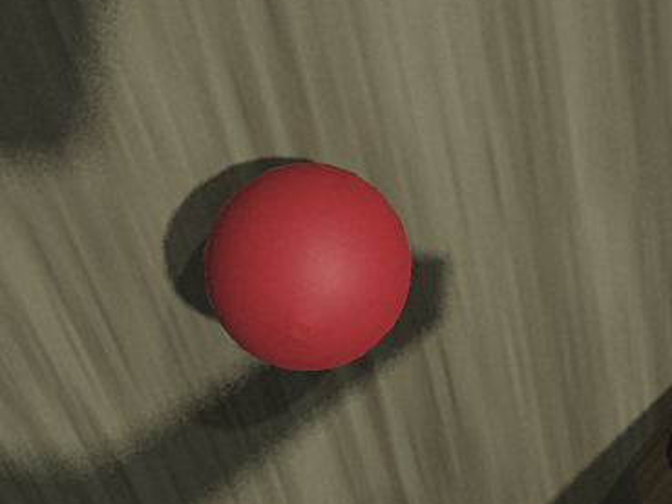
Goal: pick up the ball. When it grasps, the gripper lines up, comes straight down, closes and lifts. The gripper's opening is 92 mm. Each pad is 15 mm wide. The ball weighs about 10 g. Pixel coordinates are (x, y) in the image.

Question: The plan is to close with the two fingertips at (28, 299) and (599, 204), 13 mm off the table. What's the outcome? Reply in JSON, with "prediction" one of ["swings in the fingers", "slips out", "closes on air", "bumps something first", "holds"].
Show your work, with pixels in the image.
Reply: Way in: clear.
The fingers overlap it by 19 mm from their tips.
Width at the pads: 31 mm
Once gripped, the pads press on it head-on.
Weight: about 10 g
Center of mass: (307, 266), 1 mm horizontally from the middle of where it's gripped
The pads can hold that.
Answer: {"prediction": "holds"}
